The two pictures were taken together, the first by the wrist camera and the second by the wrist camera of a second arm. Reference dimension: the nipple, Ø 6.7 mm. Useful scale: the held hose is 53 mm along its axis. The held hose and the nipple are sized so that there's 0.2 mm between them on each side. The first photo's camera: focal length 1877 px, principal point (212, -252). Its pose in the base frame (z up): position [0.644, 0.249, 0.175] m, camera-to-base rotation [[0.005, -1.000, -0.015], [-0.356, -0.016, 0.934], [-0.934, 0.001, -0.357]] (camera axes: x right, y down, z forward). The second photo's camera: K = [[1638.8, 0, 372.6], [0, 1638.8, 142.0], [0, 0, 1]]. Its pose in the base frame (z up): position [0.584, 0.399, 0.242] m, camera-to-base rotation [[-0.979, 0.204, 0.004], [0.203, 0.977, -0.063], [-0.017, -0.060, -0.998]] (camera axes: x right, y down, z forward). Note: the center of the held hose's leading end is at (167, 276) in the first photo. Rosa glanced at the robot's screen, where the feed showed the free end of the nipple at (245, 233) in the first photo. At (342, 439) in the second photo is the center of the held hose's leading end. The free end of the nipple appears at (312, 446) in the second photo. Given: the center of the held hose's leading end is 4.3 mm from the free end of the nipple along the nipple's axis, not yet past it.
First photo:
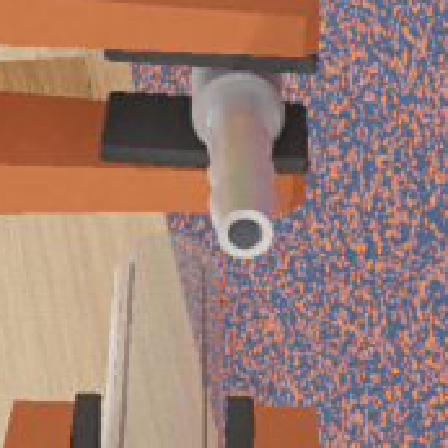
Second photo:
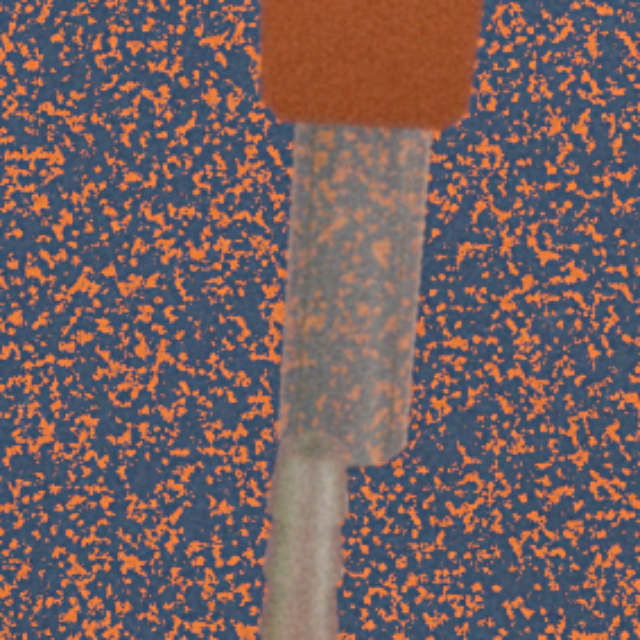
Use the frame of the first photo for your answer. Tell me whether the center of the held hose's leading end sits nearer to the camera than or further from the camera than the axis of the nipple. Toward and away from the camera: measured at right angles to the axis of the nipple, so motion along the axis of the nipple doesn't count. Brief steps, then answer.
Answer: The first photo: leading end at (167, 276), nipple at (245, 233)
The second photo: leading end at (342, 439), nipple at (312, 446)
Let g be the gap along the axis, d the offset away from the first photo's camera, and s the offset to the right in the first photo
s ≈ -7.4 mm
In the first photo it looks 3.4 mm out along the axis: 0.52 g + 0.85 d + 0.03 s = 3.4
In the second photo it looks 0.7 mm out along the axis: 0.9 g + 0.03 d + 0.44 s = 0.7
Solving: g = 4.3 mm, d = 1.6 mm
Answer: further

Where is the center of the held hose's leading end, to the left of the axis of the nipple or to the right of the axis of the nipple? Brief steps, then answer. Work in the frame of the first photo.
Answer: Leading end at (167, 276), nipple at (245, 233)
Gap along the axis ≈ 4.3 mm
Pushed straight on, it lands at (167, 251)
Its miss has a component of 77.5 px to the left
Scale that way ≈ 10.53 px/mm
Offset = 77.5 / 10.53 = 7.4 mm
Answer: left
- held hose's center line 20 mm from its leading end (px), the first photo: (163, 409)
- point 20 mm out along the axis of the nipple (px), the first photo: (252, 360)
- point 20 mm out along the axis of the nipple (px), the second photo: (329, 212)
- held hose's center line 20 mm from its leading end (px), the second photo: (359, 189)
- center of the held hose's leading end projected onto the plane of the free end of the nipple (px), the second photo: (338, 490)

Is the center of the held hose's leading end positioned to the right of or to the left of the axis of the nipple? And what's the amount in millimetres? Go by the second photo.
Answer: right, 2.3 mm

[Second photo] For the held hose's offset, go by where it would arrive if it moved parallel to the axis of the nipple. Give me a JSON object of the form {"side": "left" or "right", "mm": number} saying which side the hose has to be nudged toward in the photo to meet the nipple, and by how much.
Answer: {"side": "left", "mm": 2.3}

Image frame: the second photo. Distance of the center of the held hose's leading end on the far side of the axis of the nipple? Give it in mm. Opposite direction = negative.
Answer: -7.2

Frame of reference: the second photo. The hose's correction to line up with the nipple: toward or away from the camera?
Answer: Away
